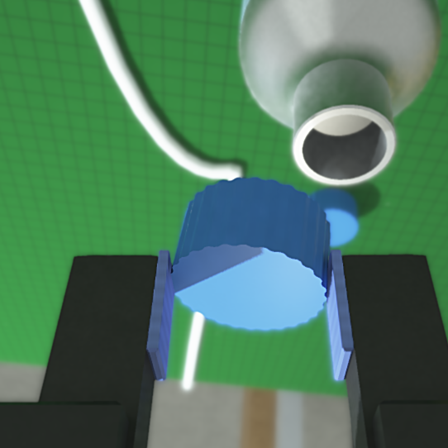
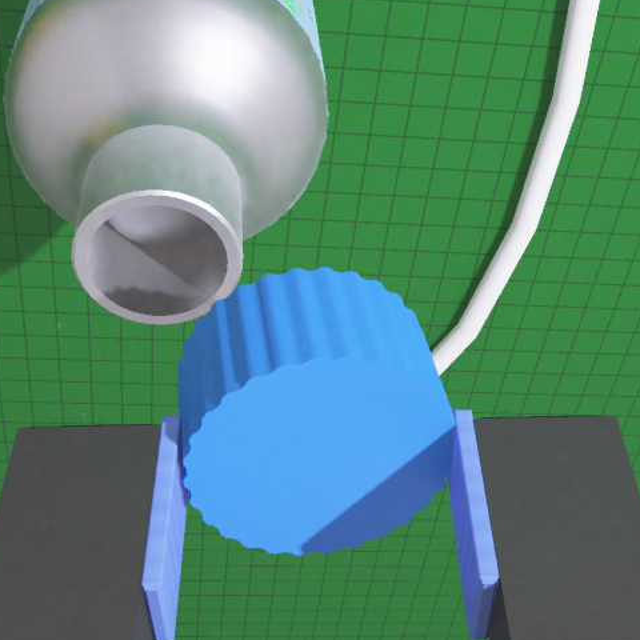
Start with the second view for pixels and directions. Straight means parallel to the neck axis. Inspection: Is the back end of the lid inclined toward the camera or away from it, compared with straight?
The back end is inclined 3° toward the camera.
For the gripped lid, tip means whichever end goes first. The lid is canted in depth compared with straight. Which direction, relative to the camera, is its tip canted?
Away from the camera
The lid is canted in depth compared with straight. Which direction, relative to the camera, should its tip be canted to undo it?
Toward the camera
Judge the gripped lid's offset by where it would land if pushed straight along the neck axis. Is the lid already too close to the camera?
Yes
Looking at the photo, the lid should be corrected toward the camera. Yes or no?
No
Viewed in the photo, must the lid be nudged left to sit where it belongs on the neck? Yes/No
Yes
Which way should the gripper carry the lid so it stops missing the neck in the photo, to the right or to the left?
It should carry it to the left.
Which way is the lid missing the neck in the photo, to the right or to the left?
It's missing it to the right.
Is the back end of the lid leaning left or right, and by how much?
Right, 4°
